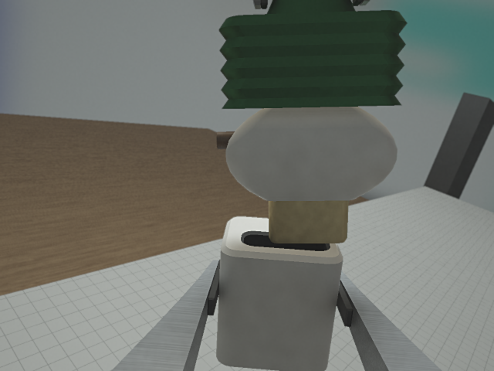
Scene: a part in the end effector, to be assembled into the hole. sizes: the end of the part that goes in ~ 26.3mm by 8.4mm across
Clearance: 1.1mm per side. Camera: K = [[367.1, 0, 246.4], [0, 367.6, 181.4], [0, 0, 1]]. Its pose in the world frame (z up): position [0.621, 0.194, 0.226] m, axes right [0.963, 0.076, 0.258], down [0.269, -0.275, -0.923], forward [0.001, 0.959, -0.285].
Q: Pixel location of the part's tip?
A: (307, 239)
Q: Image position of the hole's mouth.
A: (285, 240)
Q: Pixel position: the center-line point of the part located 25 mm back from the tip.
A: (308, 166)
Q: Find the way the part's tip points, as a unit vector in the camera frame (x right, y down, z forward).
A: [0.02, 0.98, 0.21]
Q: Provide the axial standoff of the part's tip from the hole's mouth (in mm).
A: 1
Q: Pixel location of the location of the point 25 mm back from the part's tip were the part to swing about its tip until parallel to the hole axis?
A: (315, 168)
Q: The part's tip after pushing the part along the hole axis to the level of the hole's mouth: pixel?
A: (306, 242)
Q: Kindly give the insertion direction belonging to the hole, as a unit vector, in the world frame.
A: [0.20, 0.00, -0.98]
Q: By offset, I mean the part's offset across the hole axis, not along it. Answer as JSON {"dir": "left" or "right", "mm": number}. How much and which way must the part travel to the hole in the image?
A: {"dir": "left", "mm": 7}
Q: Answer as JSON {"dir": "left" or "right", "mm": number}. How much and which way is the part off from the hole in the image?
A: {"dir": "right", "mm": 7}
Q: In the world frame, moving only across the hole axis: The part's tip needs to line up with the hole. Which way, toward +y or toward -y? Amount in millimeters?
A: 0 mm
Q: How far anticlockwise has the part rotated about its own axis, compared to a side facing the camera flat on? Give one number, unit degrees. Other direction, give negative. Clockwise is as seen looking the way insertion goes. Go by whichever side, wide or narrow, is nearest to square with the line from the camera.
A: 7
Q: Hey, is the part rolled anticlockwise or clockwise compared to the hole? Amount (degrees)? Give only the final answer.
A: 0 degrees
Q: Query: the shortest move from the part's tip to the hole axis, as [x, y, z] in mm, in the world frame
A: [-7.3, 0.2, -1.5]
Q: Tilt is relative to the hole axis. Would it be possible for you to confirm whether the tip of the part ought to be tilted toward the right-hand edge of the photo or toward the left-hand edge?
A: It ought to be tilted toward the left-hand edge.
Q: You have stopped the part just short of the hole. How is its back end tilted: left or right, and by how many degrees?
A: Left, 5°
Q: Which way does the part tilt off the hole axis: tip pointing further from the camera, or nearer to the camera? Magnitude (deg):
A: 3 degrees nearer
